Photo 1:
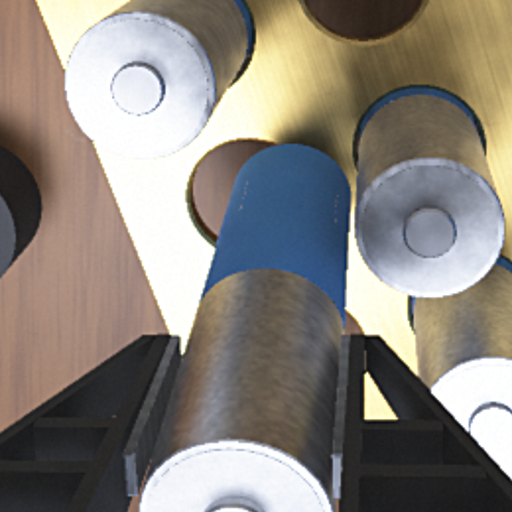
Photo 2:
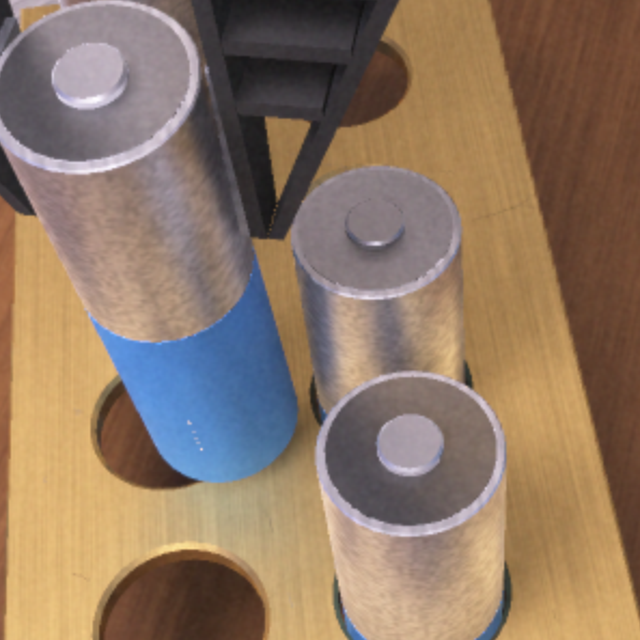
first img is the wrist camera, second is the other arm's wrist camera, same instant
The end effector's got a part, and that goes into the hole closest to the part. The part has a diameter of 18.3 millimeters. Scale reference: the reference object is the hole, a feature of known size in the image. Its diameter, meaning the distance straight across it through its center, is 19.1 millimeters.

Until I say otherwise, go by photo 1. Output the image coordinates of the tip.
[292, 197]
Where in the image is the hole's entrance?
[249, 199]
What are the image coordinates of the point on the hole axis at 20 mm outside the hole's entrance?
[231, 252]
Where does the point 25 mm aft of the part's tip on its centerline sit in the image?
[277, 285]
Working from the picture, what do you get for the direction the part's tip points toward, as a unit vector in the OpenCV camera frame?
[0.06, -0.35, 0.94]
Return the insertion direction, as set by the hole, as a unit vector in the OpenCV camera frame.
[0.06, -0.24, 0.97]
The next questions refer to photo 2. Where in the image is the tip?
[224, 414]
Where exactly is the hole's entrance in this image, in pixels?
[171, 418]
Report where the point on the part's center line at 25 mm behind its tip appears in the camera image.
[185, 315]
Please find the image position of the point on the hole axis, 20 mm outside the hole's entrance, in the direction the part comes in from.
[140, 325]
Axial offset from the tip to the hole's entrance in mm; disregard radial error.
1.1 mm
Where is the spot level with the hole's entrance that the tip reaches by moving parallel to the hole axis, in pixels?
[225, 419]
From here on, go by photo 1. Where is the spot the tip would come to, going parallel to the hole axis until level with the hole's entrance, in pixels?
[292, 194]
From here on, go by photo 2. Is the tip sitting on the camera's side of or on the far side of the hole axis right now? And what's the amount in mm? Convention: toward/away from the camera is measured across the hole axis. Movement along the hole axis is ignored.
2.5 mm to the camera's side
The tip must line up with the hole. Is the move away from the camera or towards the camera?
Away
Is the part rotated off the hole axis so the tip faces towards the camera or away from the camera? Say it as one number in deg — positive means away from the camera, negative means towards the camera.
6
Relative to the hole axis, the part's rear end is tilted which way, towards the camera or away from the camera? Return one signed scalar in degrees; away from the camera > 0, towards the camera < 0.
-6
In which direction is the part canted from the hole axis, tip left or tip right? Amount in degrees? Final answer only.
3 degrees right
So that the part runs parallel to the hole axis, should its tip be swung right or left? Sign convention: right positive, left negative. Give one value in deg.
-3
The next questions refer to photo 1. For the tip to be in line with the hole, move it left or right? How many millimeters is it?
6.2 mm left
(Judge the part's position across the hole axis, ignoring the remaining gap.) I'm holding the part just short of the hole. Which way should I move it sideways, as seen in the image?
Left.
